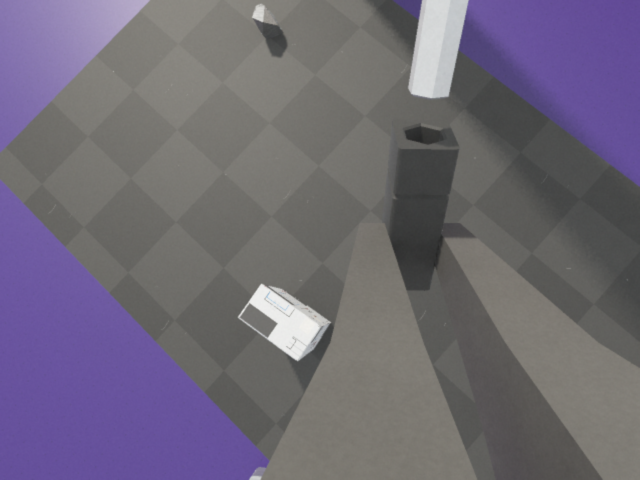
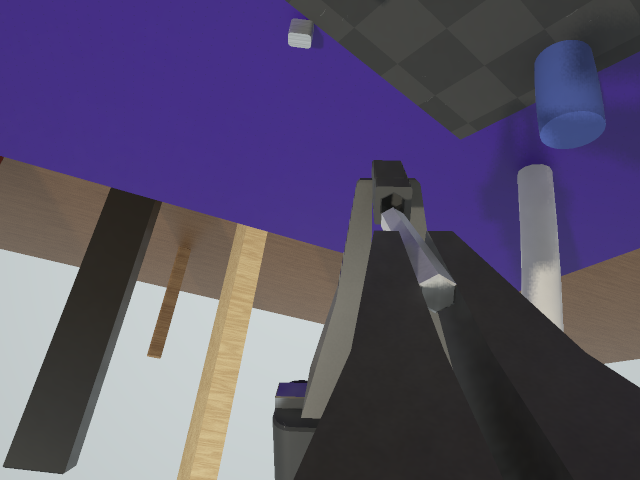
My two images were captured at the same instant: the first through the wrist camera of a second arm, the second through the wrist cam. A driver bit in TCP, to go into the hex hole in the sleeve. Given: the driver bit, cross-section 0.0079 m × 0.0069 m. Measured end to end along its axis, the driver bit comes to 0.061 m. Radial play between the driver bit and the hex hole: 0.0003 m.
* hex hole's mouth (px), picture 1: (424, 133)
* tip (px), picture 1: (427, 94)
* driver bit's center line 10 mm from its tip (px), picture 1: (437, 37)
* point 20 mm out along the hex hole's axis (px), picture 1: (440, 28)
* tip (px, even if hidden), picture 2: (392, 219)
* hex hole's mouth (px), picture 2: (393, 206)
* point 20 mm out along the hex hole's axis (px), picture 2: (398, 227)
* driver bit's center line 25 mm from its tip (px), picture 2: (405, 241)
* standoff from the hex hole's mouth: 0.009 m
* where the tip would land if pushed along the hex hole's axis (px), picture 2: (390, 210)
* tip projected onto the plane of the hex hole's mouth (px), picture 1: (421, 136)
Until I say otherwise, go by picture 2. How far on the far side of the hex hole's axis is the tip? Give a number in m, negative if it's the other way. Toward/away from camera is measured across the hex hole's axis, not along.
0.001
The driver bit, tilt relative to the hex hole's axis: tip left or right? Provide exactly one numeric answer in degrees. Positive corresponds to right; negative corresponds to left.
-5
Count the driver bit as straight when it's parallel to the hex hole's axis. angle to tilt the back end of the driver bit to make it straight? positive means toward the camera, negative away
-6°
